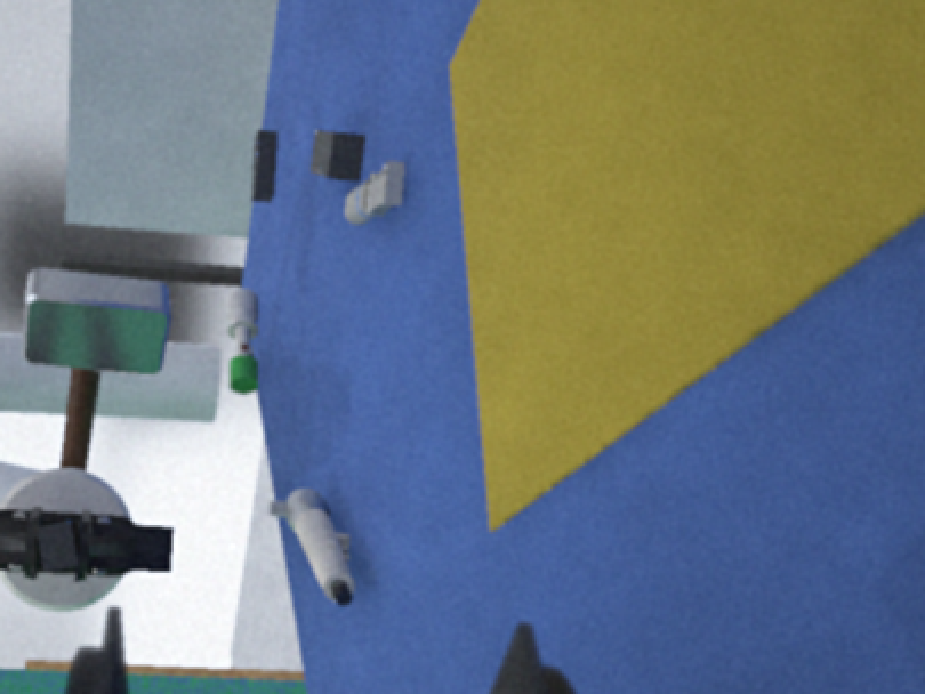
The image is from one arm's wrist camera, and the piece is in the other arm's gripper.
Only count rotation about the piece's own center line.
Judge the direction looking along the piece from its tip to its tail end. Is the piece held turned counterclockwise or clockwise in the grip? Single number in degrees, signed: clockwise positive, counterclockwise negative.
-14
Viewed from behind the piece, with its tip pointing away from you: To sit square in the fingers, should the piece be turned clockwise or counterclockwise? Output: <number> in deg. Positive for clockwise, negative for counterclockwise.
-14
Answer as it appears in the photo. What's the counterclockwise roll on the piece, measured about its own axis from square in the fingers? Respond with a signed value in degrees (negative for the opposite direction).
14
